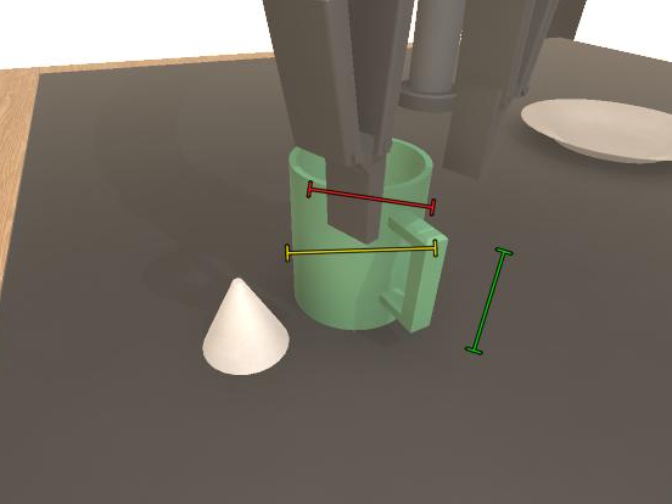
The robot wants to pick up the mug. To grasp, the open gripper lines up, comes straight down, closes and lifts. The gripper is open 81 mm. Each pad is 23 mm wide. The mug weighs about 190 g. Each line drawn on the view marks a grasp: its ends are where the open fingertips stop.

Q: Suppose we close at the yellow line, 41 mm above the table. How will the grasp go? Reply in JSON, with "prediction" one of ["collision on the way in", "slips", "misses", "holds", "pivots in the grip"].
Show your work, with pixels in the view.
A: Open fingertips: [287, 253] and [435, 248]
Way in: clear.
The fingers overlap it by 45 mm from their tips.
Width at the pads: 70 mm
Once gripped, the pads press on it about 10° from head-on.
Weight: about 190 g
Center of mass: [361, 245], 12 mm horizontally from the middle of where it's gripped
The pads can hold that.
Answer: {"prediction": "holds"}
